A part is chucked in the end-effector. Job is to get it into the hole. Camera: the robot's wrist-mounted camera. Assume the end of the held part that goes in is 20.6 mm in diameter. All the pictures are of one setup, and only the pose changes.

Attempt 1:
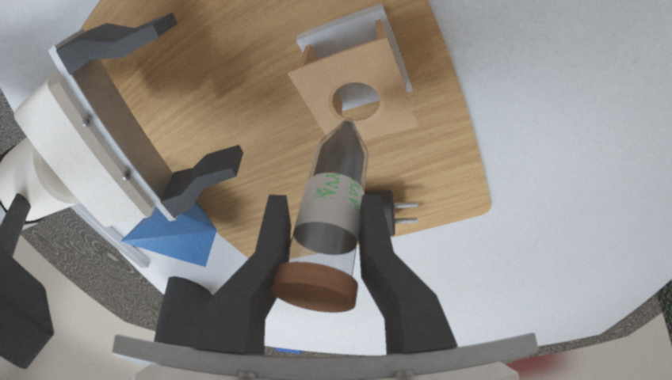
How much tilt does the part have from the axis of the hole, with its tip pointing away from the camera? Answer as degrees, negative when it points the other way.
0.0
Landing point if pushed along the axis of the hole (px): (349, 100)
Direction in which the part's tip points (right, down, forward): [0.15, -0.77, 0.61]
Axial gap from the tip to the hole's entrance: 17 mm

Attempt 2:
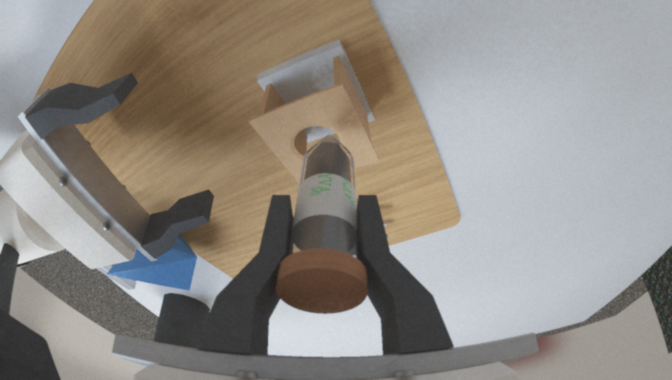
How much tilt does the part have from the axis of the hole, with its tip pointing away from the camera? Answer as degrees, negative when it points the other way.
11.1
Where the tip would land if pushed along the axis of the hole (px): (329, 128)
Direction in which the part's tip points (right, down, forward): [0.02, -0.66, 0.75]
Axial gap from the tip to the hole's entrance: 7 mm
